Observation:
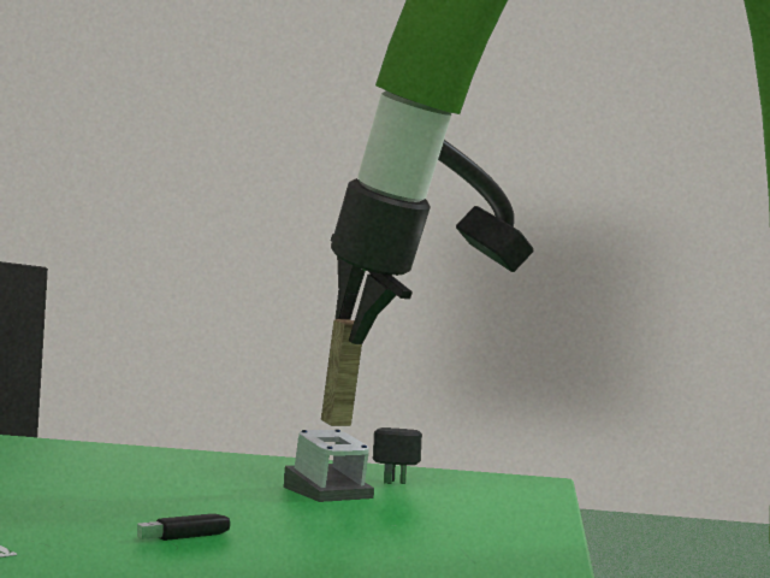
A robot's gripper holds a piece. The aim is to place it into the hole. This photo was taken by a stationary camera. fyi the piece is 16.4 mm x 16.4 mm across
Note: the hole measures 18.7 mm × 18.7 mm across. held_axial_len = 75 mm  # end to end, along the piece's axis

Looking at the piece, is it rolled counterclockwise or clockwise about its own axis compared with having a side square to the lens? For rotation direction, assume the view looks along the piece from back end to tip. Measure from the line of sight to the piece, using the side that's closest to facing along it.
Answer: Counterclockwise

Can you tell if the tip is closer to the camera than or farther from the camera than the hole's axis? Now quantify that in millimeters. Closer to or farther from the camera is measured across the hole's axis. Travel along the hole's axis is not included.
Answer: Unclear from this view: probably between 6.0 mm closer and 8.0 mm farther. I'd look again from closer, or from another side.
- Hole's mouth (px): (334, 440)
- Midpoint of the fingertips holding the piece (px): (347, 335)
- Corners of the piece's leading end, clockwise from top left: (322, 420), (339, 420), (349, 426), (331, 426)
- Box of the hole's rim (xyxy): [316, 436, 351, 444]
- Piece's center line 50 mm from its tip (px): (344, 355)
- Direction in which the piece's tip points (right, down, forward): [-0.13, 0.99, 0.11]
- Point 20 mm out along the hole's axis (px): (337, 413)
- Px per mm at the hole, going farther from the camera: 0.4
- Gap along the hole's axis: 12.5 mm
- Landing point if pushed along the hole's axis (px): (333, 440)
